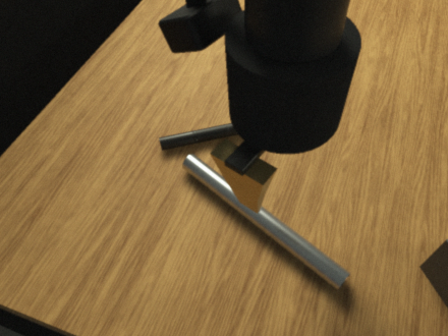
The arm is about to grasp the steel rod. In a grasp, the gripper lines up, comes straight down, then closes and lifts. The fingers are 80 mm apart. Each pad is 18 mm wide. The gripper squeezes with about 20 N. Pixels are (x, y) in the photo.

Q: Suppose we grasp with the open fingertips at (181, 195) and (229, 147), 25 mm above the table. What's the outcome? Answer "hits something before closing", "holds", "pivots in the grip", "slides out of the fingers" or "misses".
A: misses
